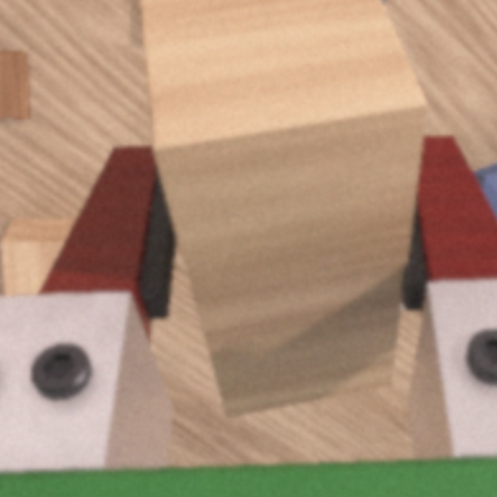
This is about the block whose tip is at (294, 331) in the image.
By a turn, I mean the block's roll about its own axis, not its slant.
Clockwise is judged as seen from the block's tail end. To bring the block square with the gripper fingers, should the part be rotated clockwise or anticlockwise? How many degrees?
Clockwise, 10°
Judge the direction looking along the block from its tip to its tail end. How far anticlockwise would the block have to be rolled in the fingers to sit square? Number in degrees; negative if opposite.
10
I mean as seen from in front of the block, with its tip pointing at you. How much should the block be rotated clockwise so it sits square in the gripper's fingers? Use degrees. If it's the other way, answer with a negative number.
-10
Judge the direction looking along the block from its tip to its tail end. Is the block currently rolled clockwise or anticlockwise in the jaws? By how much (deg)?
Clockwise, 10°
